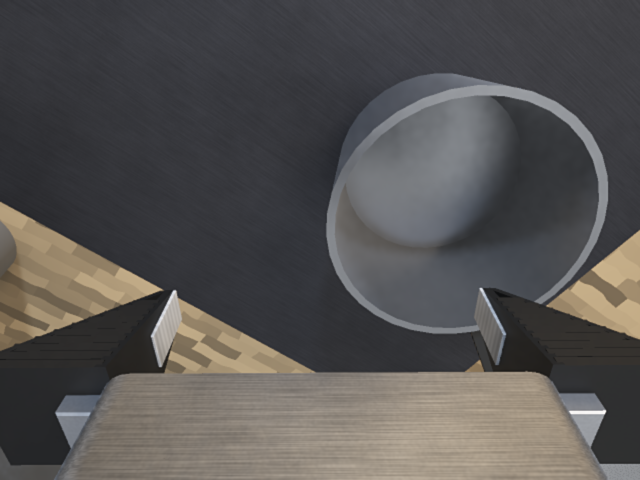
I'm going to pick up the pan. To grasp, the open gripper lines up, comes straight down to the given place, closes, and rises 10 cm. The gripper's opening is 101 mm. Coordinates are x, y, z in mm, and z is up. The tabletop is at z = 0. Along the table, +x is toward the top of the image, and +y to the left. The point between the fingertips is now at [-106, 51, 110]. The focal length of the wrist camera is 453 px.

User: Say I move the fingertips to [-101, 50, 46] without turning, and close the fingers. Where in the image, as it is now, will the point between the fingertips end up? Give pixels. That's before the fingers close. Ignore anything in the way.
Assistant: [327, 209]

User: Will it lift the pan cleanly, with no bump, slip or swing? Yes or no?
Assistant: Yes

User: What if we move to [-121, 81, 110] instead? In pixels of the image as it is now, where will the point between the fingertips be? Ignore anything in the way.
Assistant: [241, 336]

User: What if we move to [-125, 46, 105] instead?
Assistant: [339, 336]

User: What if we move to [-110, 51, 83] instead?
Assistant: [326, 269]

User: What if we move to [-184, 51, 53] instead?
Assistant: [325, 355]

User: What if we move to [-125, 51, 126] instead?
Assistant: [327, 379]

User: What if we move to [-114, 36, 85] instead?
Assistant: [362, 281]
